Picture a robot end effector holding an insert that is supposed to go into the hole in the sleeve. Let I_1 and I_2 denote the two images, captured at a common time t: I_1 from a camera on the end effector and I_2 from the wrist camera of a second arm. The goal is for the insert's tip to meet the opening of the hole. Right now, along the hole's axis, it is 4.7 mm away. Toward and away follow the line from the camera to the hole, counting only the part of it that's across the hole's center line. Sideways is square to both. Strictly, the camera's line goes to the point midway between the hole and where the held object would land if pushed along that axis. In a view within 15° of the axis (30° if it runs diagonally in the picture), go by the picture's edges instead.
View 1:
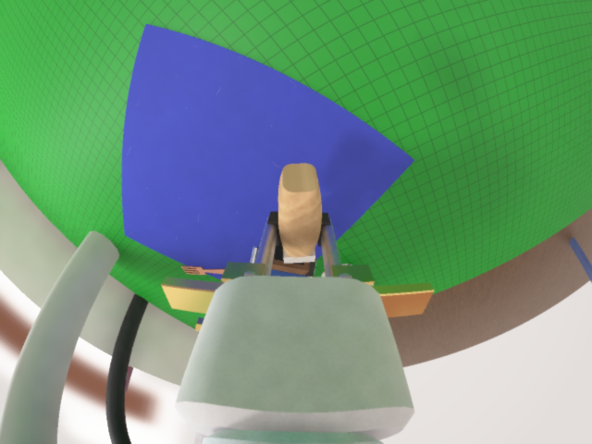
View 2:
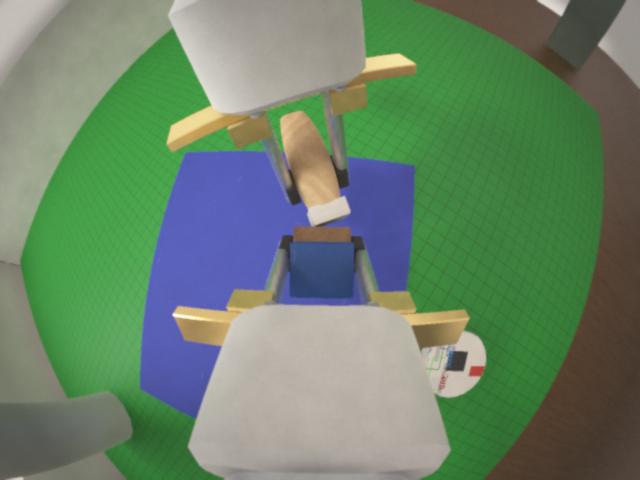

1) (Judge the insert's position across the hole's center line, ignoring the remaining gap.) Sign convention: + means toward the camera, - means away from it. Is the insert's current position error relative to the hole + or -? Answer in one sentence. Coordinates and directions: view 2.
The error is +.
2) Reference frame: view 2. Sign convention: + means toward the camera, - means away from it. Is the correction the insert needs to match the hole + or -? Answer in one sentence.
The correction is -.
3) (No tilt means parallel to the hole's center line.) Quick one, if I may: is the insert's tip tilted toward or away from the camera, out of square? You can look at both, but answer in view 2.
Away
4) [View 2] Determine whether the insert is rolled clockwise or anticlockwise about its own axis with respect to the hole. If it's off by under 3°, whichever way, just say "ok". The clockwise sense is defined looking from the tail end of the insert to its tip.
Anticlockwise
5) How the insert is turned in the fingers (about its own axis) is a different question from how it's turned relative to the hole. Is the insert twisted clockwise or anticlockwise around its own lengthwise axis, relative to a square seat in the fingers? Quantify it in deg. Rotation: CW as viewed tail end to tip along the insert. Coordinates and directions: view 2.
Anticlockwise, 5°
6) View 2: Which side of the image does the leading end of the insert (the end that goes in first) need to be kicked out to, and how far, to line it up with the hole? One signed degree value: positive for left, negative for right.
20°
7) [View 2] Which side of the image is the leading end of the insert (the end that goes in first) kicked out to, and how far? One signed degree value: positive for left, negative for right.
-20°
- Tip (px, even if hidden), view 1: [298, 249]
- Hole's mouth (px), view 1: [289, 248]
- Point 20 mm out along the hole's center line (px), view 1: [299, 234]
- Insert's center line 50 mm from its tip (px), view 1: [299, 206]
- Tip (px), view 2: [330, 221]
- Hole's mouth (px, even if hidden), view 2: [322, 230]
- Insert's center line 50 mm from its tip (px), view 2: [303, 148]
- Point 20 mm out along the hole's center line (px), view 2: [322, 197]
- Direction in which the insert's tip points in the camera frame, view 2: [0.34, 0.94, -0.05]
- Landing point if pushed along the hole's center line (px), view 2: [330, 229]
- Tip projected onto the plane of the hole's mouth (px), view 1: [296, 252]
